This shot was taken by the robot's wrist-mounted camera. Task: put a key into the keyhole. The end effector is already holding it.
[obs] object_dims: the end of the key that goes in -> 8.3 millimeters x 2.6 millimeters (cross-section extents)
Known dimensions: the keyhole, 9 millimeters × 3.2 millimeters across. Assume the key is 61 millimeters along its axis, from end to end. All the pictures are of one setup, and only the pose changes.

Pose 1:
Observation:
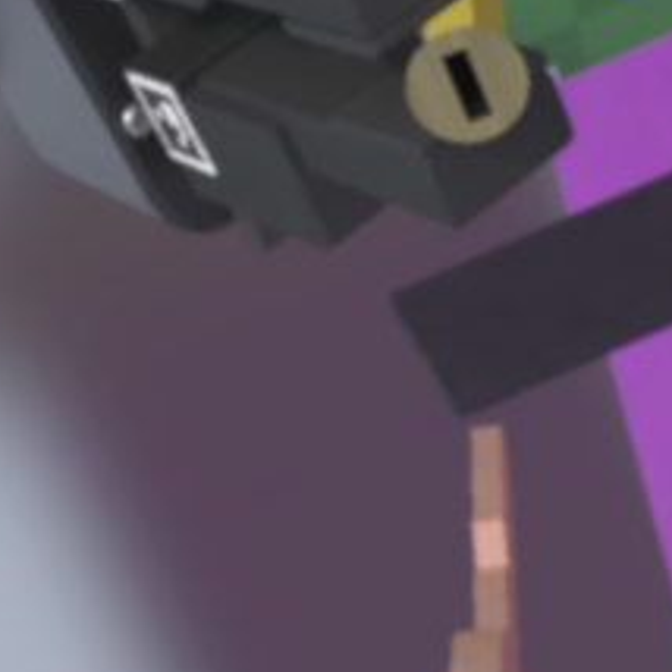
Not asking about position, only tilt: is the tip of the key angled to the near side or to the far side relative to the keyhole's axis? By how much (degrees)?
0 degrees
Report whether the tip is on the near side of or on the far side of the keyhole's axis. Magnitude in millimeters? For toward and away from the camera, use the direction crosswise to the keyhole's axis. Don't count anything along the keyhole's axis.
far side, 3.8 mm
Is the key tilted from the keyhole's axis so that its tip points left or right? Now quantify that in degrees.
0 degrees
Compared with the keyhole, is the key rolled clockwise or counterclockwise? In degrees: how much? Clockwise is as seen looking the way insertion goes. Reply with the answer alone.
clockwise, 13 degrees
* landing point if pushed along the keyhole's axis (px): (480, 115)

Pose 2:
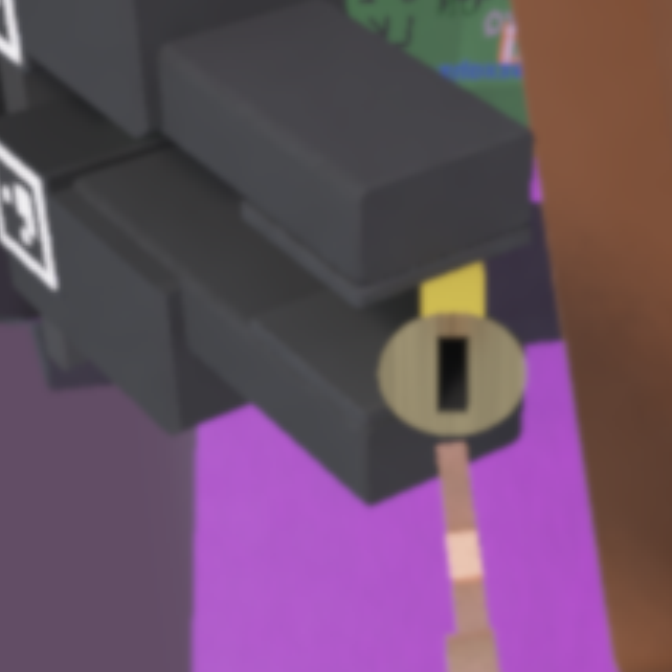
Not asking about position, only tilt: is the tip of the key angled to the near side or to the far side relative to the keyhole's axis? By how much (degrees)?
far side, 2 degrees
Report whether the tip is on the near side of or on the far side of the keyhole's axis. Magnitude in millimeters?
far side, 2.3 mm
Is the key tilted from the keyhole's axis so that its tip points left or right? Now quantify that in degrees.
left, 4 degrees
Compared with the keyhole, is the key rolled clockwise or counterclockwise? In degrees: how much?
counterclockwise, 8 degrees
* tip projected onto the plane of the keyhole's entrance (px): (453, 394)

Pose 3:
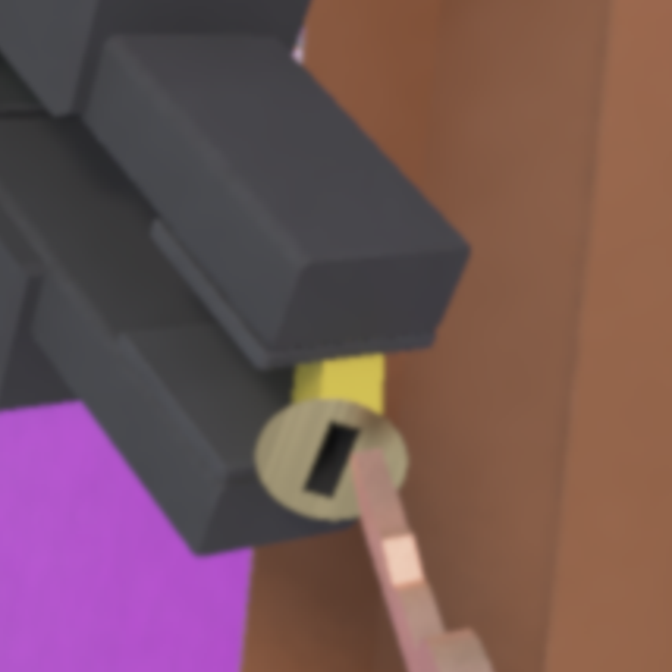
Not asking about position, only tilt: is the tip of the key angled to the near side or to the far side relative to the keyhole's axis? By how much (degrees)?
far side, 3 degrees
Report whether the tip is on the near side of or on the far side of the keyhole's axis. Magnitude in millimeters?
near side, 2.1 mm
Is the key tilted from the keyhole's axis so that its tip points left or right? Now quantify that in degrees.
left, 12 degrees
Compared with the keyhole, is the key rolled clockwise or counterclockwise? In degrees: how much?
counterclockwise, 24 degrees
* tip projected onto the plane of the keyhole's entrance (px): (366, 444)

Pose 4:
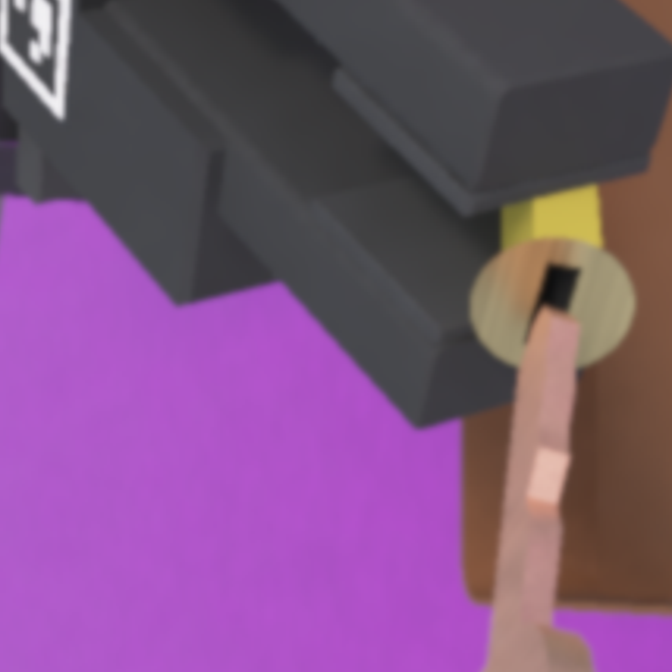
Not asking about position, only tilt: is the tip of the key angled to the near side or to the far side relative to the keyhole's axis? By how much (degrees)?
near side, 13 degrees
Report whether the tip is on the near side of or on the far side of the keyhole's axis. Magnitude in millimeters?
0.0 mm
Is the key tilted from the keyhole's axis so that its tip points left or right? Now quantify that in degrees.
right, 7 degrees
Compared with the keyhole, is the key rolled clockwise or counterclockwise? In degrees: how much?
clockwise, 8 degrees
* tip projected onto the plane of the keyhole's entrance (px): (552, 306)

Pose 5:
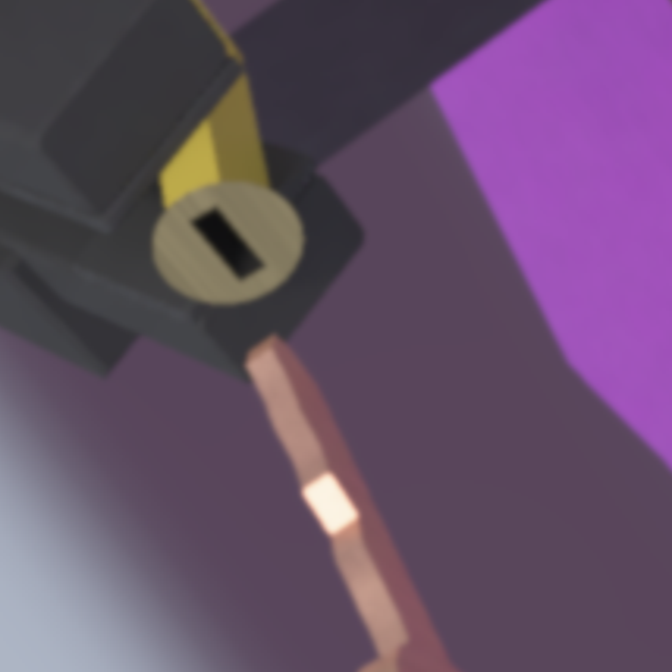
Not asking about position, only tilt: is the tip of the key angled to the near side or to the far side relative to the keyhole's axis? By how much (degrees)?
near side, 10 degrees
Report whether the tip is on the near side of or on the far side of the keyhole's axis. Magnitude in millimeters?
near side, 6.2 mm
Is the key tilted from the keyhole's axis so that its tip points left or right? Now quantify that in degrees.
left, 11 degrees
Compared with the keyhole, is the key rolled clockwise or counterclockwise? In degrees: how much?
counterclockwise, 2 degrees
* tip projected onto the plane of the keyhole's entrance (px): (237, 187)

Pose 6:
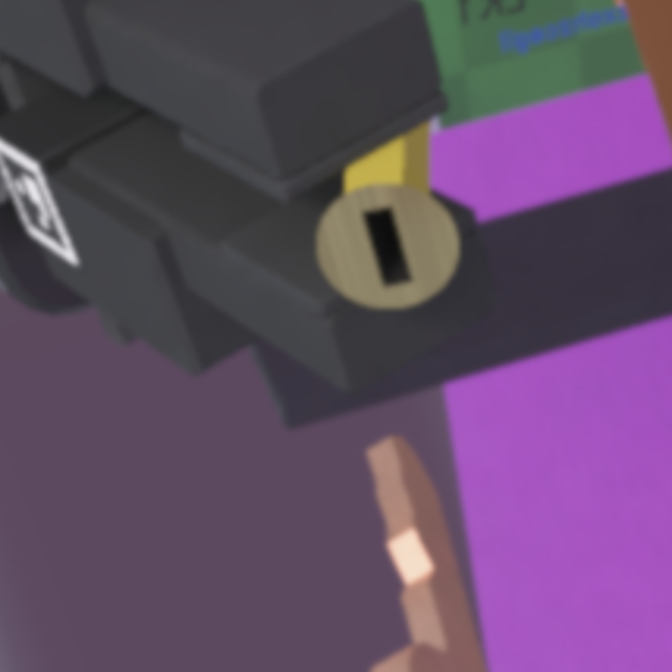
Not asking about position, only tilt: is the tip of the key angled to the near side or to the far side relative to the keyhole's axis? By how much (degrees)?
far side, 1 degree
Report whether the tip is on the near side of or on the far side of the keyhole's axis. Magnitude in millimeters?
far side, 6.2 mm
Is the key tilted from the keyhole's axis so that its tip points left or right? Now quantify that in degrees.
left, 10 degrees
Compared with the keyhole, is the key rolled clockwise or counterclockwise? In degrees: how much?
counterclockwise, 18 degrees
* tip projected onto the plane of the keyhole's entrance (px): (400, 300)

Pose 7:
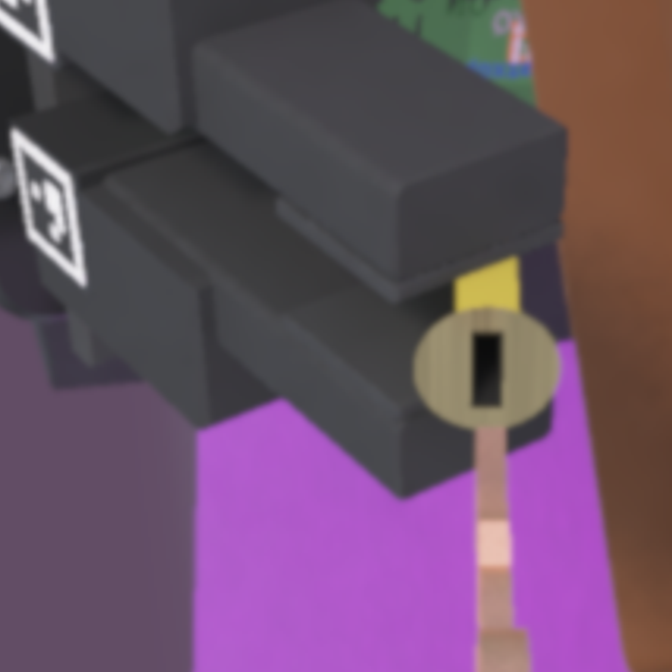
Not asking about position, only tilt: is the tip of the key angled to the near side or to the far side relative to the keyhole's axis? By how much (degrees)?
0 degrees
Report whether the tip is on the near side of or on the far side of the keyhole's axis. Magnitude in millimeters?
0.0 mm
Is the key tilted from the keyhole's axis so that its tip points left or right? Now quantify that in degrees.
0 degrees
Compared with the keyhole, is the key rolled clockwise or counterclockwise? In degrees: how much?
0 degrees
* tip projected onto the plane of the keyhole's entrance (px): (487, 369)

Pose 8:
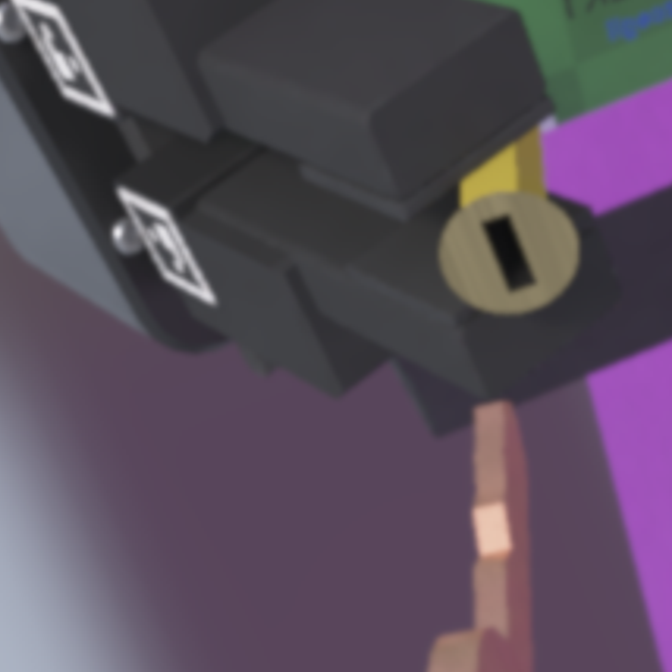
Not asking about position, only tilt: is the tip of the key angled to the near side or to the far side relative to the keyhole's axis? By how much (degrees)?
near side, 3 degrees
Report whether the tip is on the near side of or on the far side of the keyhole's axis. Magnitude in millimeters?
near side, 0.3 mm
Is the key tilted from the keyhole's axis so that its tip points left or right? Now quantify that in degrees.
right, 1 degree
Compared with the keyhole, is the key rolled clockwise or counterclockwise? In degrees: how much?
clockwise, 3 degrees
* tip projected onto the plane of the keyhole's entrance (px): (493, 252)
